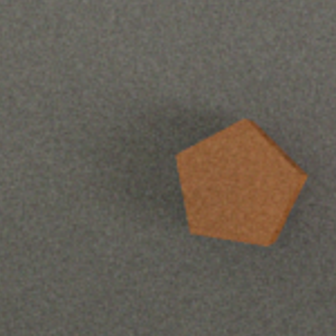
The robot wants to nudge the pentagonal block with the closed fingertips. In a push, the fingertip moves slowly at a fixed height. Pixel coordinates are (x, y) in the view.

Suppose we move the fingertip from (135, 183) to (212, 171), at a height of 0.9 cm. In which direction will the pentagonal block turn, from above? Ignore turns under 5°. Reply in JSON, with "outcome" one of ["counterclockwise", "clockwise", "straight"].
{"outcome": "clockwise"}
